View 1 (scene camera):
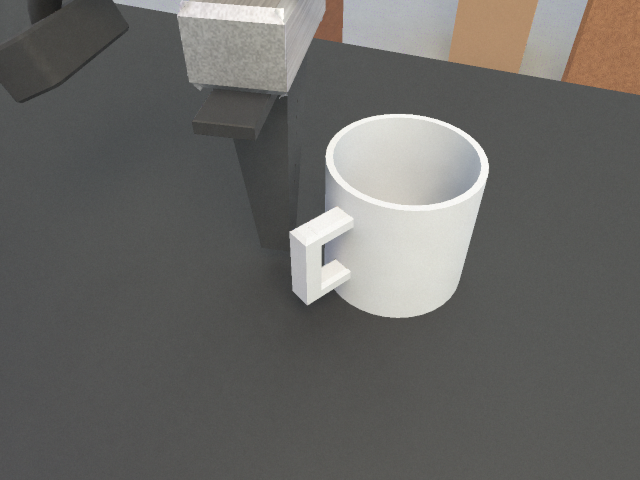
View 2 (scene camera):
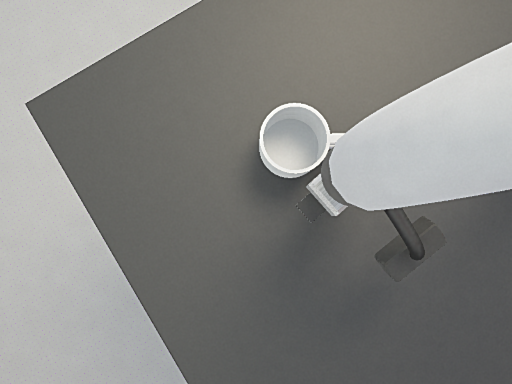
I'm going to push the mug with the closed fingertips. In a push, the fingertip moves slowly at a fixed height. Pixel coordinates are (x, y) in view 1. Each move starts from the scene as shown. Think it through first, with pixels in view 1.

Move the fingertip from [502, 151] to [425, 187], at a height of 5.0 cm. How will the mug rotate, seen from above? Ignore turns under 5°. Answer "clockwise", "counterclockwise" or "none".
Center of mass: [389, 228]
Looking along the push, its line passes 0.1 cm left of the center of mass.
That leaves almost no lever to turn it.
Answer: none

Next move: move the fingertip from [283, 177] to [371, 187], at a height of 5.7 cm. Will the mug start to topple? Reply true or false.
Center of mass: [389, 228]
The push is 5.7 cm up, and the edge of the base is 4.2 cm past the center of mass.
Tipping takes table friction over about 0.7, and most tables have less.
Answer: false
